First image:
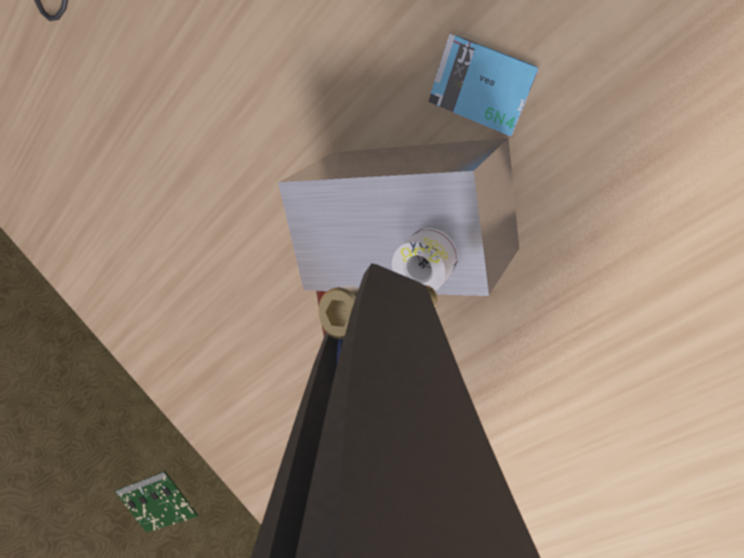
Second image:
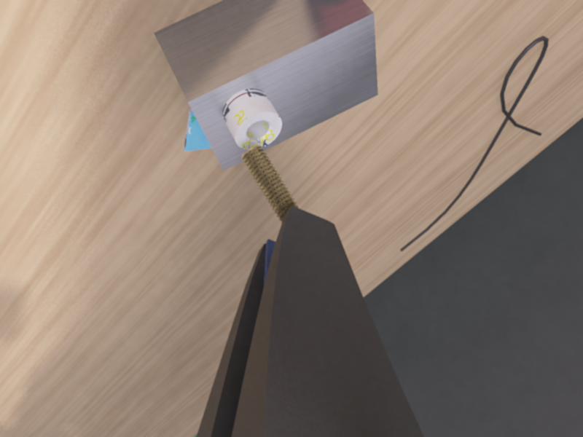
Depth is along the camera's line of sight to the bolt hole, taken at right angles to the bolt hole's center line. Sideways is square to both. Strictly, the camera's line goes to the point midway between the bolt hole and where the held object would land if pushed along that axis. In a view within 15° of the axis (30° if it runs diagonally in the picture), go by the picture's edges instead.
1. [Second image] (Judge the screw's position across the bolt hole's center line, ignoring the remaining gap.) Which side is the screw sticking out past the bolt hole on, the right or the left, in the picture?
left

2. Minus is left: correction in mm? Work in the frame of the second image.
5.6 mm

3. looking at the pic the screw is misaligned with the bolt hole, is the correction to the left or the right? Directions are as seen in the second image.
to the right

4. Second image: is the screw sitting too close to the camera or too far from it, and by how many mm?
too close to the camera, 5.3 mm

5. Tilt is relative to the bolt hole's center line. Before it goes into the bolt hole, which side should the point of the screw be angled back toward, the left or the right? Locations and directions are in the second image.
It should be angled back toward the right.

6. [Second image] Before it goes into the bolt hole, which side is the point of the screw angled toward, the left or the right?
It's angled toward the left.

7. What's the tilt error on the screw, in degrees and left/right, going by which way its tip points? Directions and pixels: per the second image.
2° left

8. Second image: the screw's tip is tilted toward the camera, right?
yes

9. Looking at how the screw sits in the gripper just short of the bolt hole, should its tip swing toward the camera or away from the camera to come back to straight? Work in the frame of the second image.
Its tip should swing 21° away from the camera.

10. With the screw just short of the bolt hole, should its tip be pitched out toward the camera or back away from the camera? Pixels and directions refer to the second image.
Back away from the camera
